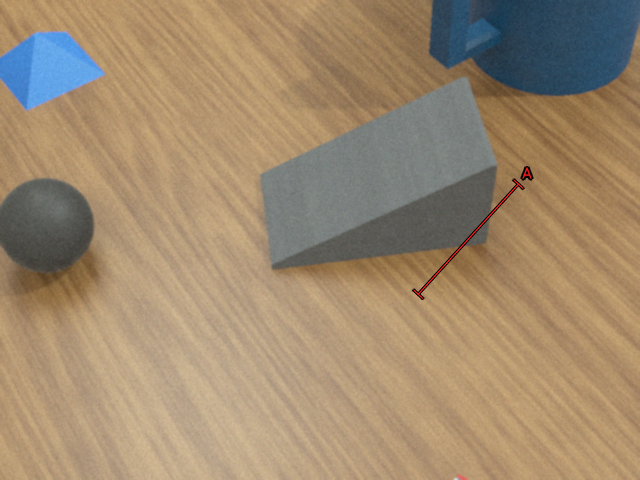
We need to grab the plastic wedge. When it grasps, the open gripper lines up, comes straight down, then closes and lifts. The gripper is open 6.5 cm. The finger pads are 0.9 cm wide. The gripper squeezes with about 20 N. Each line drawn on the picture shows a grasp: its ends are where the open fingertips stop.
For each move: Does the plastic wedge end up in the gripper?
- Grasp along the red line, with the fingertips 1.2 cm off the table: No.
